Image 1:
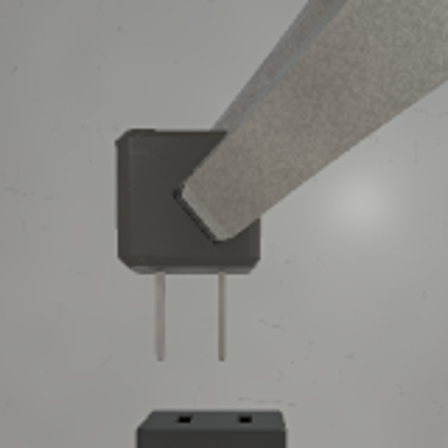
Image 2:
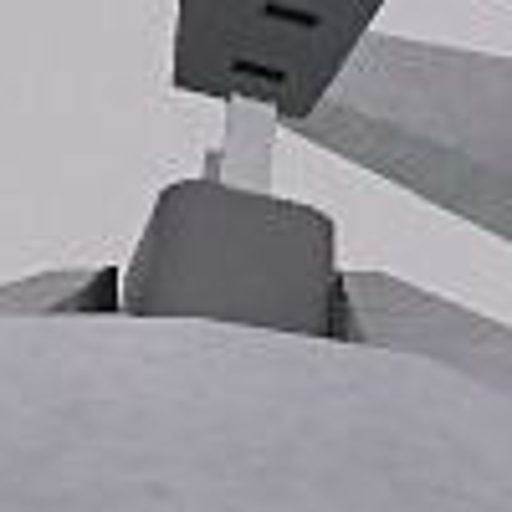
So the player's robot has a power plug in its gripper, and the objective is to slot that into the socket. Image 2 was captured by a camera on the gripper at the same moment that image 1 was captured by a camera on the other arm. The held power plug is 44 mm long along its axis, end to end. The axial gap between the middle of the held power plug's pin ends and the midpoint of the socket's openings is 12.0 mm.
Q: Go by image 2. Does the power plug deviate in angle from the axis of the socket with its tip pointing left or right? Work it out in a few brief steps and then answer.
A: Tip at [240, 128]
20 mm back along its center line: [226, 253]
If it were straight, that would be at [233, 255]
The difference has a component of 7.7 px left
At about 7.97 px/mm, that's 7.7 / 7.97 = 1.0 mm
Its back end leans asin(1.0 / 20) = 3° that way, so its tip points right
So: right
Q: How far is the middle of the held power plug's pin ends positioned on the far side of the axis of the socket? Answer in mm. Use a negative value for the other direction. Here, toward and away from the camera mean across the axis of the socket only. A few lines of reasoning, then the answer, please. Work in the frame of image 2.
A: Image 2: tip at [240, 128], socket at [273, 45]
Image 1: tip at [191, 360], socket at [214, 419]
Let g be the gap along the axis, d the offset away from image 2's camera, and s the offset to the right in image 2
s ≈ -4.2 mm
In image 2 it looks 11.4 mm out along the axis: 0.75 g + 0.66 d + 0.01 s = 11.4
In image 1 it looks -4.7 mm across the axis (right is positive): -0.97 d + 0.26 s = -4.7
Solving: g = 12.0 mm, d = 3.7 mm
So: 3.7
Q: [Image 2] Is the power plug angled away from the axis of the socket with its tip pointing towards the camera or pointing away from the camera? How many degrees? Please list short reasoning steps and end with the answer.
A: Tip at [240, 128]
20 mm back along its center line: [226, 253]
If it were straight, that would be at [233, 255]
The difference has a component of 1.4 px towards the camera
At about 4.13 px/mm, that's 1.4 / 4.13 = 0.3 mm
Its back end leans asin(0.3 / 20) = 1° that way, so its tip points away from the camera
So: away, 1°
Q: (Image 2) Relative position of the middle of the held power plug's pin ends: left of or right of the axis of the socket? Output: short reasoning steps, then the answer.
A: Tip at [240, 128], socket at [273, 45]
Gap along the axis ≈ 12.0 mm
Pushed straight in, it lands at [243, 61]
Its miss has a component of 29.7 px left
Scale that way ≈ 7.12 px/mm
Offset = 29.7 / 7.12 = 4.2 mm
So: left
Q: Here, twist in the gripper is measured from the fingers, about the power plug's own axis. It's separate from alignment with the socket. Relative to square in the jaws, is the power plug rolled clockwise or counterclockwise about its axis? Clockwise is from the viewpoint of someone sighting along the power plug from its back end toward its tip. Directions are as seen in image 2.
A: clockwise
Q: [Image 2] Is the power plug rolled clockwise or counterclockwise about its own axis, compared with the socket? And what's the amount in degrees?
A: counterclockwise, 3°
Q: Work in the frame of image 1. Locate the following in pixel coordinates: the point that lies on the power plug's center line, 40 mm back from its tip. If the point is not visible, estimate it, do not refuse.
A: [190, 164]
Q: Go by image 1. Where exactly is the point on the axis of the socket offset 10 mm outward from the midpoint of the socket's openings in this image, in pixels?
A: [213, 371]
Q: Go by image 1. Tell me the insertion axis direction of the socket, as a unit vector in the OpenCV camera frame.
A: [0.00, 0.99, 0.15]
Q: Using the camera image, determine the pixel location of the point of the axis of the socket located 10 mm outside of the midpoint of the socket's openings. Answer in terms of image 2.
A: [272, 101]
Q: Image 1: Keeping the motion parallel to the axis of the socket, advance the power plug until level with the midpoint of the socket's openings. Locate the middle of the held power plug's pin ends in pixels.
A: [192, 416]
